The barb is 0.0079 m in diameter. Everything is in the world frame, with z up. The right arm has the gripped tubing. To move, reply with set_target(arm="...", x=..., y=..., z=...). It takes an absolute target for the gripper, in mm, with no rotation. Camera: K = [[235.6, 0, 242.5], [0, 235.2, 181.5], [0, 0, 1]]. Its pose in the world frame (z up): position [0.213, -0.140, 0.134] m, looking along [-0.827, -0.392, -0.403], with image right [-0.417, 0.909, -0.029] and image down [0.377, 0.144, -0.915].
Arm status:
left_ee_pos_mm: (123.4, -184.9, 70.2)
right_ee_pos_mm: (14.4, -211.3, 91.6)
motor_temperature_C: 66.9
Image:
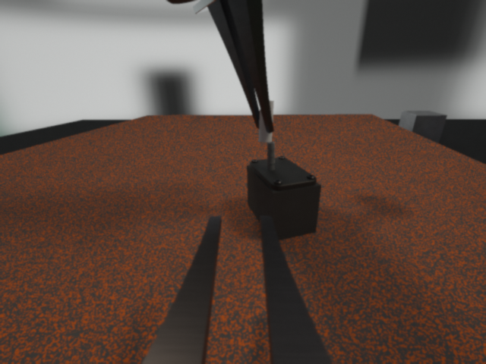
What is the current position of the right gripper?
(14.4, -211.3, 91.6)
